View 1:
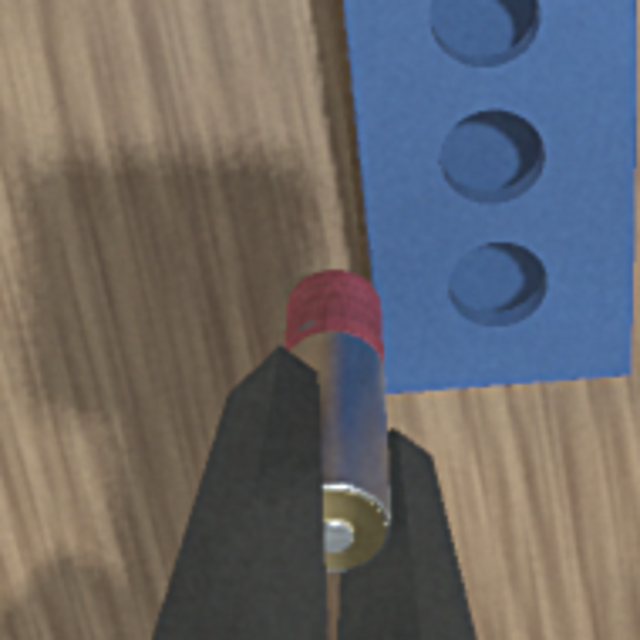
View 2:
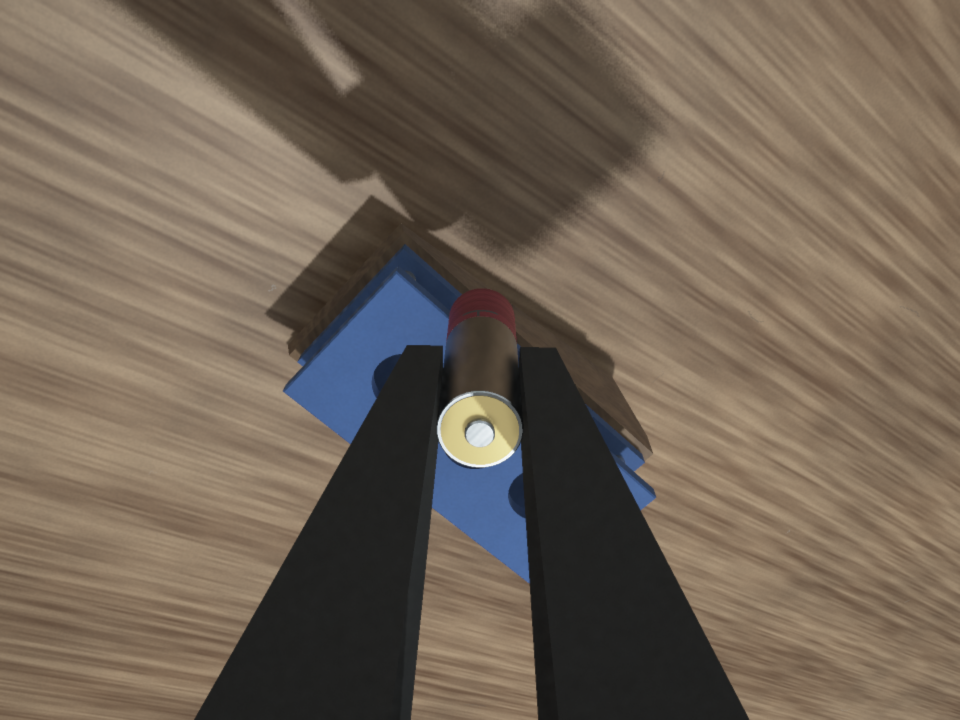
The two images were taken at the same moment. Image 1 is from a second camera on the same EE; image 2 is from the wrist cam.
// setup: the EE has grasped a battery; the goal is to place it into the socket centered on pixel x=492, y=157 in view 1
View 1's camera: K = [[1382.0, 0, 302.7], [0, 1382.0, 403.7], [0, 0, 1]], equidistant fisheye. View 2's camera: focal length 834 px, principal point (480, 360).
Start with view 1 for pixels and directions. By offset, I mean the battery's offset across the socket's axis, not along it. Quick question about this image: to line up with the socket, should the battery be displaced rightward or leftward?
It should be displaced rightward.
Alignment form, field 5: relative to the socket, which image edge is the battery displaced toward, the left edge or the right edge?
Left edge
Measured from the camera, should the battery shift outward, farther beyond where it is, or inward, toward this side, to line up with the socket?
Inward
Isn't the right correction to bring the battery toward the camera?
Yes
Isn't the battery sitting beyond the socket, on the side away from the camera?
Yes
